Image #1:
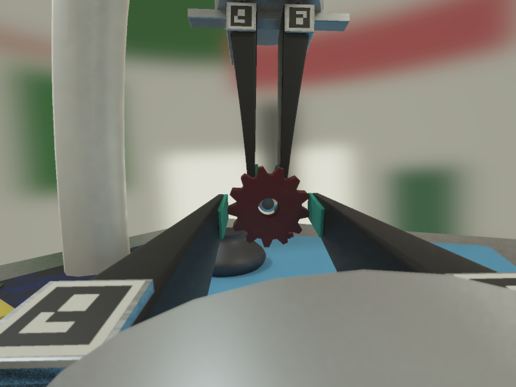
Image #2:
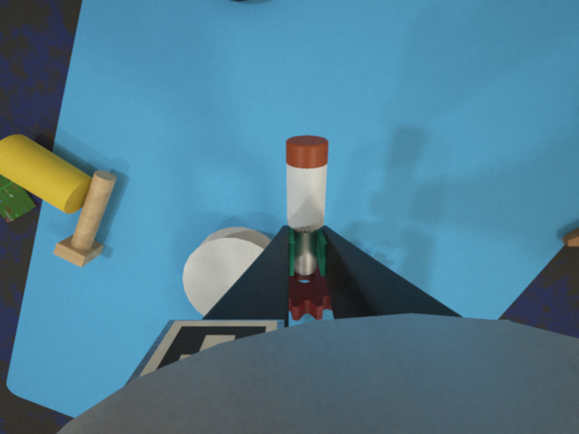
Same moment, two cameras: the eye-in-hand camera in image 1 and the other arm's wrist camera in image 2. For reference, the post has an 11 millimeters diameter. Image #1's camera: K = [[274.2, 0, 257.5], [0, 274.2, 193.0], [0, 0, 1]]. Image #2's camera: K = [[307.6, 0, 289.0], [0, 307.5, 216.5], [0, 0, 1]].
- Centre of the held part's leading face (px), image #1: [267, 204]
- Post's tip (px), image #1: [267, 203]
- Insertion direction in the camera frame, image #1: [-0.03, -0.21, 0.98]
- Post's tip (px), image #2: [304, 271]
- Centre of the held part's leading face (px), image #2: [304, 274]
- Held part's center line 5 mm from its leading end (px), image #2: [304, 282]
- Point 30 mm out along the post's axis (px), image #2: [303, 316]
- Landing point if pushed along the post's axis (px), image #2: [304, 271]
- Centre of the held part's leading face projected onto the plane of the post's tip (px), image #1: [267, 203]
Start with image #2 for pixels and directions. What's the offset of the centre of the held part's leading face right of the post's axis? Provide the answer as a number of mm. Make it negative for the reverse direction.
-0.2
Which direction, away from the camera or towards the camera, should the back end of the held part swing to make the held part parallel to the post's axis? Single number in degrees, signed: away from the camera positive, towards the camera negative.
0
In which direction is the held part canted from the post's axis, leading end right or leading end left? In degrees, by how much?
0 degrees
